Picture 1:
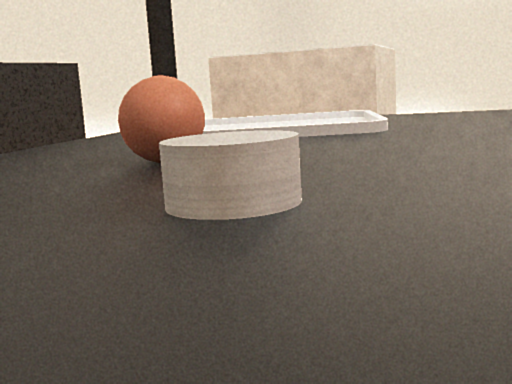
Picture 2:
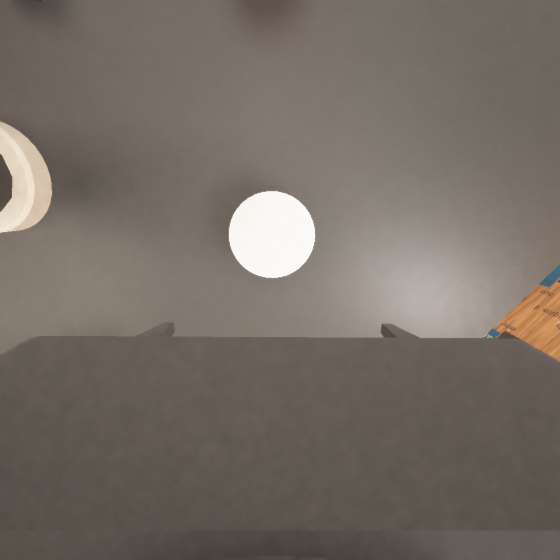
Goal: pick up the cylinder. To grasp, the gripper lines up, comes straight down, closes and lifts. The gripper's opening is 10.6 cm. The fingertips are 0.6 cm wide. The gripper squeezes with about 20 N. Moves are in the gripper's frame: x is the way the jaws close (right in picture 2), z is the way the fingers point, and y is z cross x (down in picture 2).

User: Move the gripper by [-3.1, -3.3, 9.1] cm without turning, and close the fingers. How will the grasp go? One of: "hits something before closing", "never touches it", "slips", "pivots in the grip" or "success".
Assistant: hits something before closing

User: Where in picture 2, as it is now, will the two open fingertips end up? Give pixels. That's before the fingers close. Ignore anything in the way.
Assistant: [173, 238] and [305, 239]

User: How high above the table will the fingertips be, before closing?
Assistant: 2.8 cm
